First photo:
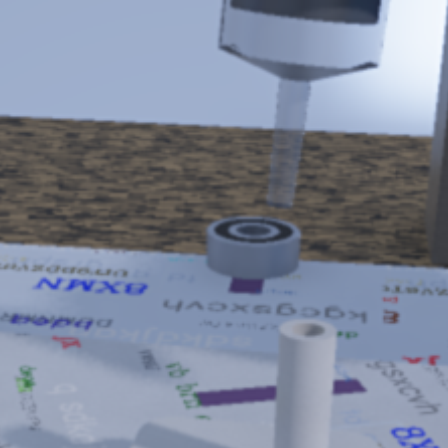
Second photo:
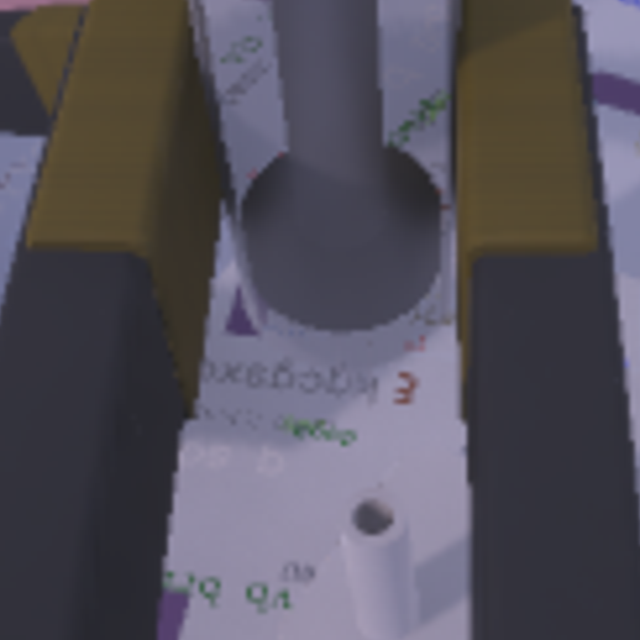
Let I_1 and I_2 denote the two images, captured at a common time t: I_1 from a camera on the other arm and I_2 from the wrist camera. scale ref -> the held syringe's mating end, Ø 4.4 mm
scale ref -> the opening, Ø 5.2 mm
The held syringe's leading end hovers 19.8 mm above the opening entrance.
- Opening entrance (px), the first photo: x=308, y=329
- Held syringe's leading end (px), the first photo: x=279, y=205
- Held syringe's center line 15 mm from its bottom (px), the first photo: x=293, y=96
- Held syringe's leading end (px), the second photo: x=356, y=382
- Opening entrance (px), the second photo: x=372, y=517
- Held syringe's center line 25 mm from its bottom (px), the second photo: x=345, y=253
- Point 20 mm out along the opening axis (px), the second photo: x=359, y=423
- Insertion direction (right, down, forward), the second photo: [0.04, 0.78, 0.62]
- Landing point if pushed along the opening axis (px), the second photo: x=369, y=477
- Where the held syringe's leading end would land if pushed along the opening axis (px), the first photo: x=273, y=335
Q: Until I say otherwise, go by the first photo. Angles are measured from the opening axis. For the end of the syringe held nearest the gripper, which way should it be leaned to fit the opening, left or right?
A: left
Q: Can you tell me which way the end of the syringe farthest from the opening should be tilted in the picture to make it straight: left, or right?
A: Left
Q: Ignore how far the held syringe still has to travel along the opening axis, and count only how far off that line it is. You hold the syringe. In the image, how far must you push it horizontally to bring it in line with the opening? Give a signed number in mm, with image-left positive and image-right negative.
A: -5.1 mm
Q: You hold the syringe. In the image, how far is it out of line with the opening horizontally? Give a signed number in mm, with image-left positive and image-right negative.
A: +5.1 mm
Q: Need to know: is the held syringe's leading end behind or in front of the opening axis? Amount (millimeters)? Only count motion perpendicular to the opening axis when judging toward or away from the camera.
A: 3.1 mm in front
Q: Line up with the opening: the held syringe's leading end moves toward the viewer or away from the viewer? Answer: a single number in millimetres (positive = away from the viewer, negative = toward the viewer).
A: 3.1
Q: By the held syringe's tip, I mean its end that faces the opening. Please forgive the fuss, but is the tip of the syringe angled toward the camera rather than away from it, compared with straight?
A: Yes
